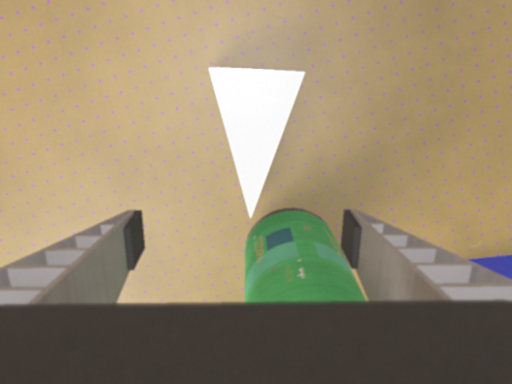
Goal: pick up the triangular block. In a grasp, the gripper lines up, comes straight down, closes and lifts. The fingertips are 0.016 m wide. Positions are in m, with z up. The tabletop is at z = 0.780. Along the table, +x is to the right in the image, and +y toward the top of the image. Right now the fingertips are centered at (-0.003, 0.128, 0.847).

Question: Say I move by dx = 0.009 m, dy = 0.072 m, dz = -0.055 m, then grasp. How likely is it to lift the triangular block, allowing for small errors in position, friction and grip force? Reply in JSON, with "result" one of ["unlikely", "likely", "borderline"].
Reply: {"result": "unlikely"}

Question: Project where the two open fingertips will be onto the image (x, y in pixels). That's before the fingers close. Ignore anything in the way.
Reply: (177, 36) and (343, 38)

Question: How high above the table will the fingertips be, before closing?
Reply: 0.012 m

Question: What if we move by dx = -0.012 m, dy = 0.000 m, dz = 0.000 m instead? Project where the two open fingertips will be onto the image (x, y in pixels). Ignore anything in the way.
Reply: (112, 229) and (311, 228)

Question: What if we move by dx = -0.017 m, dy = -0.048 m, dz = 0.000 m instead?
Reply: (114, 333) and (295, 331)

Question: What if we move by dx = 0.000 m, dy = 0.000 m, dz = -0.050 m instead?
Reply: (167, 188) and (319, 188)

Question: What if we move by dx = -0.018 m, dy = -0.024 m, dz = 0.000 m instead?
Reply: (105, 282) and (294, 281)

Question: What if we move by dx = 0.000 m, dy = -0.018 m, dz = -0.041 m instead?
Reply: (166, 227) and (320, 227)

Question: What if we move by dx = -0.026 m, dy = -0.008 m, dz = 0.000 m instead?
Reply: (79, 249) and (275, 248)

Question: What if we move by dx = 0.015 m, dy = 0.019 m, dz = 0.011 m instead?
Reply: (176, 190) and (396, 190)
